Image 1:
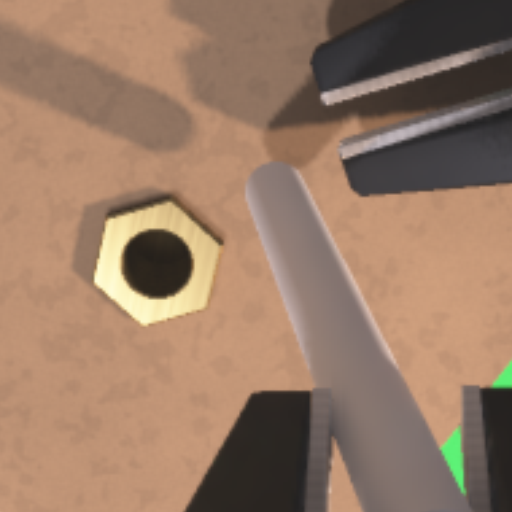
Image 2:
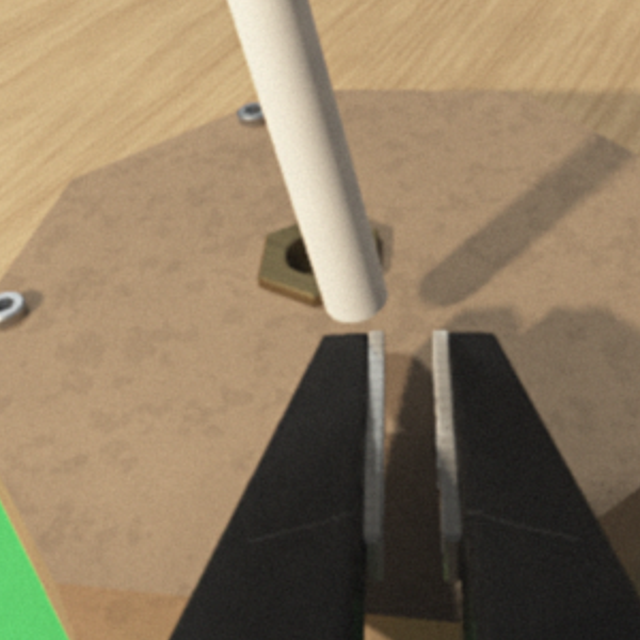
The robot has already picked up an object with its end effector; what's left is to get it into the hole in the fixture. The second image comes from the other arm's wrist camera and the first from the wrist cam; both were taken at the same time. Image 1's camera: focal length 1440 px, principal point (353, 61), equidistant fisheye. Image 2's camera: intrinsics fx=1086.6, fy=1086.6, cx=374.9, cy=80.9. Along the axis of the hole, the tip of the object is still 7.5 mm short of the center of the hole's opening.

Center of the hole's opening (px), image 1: (156, 264)
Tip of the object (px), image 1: (274, 190)
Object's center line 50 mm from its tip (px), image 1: (340, 341)
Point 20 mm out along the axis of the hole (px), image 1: (148, 309)
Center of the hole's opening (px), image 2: (318, 251)
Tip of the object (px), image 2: (356, 298)
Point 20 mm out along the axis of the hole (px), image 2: (301, 137)
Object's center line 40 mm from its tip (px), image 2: (280, 40)
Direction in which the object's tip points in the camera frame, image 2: [0.20, 0.81, 0.55]
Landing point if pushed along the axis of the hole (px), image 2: (362, 342)
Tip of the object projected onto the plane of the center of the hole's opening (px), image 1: (273, 177)

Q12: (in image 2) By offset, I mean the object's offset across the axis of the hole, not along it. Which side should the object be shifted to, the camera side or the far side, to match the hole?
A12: The far side, 20.6 mm.

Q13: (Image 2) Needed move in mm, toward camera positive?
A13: -20.6 mm

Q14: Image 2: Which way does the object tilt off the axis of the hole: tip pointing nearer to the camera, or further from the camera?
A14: Further

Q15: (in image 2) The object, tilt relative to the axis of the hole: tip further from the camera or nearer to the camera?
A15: Further

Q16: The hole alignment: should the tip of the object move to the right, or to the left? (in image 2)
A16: Left

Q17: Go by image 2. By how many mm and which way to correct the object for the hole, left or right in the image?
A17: 4.2 mm left

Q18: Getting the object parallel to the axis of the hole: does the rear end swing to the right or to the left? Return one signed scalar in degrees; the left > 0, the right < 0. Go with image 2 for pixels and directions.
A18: -7

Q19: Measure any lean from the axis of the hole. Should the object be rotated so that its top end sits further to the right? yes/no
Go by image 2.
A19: yes

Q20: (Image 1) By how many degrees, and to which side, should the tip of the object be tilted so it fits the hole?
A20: 7° to the right

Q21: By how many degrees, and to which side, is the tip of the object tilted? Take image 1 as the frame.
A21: 7° to the left

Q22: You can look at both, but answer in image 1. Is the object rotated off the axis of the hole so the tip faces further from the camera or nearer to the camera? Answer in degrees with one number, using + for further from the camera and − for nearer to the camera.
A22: -4
